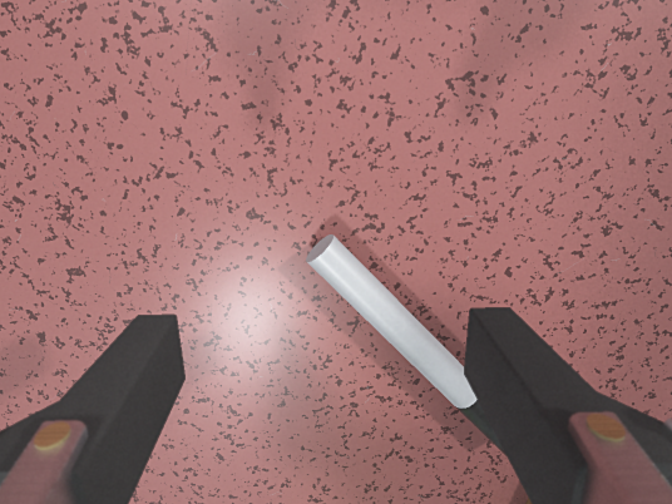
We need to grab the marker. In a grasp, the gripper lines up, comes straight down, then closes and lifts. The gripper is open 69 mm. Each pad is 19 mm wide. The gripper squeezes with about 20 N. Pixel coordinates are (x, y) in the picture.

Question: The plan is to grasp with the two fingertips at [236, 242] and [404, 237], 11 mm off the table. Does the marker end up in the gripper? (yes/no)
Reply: no
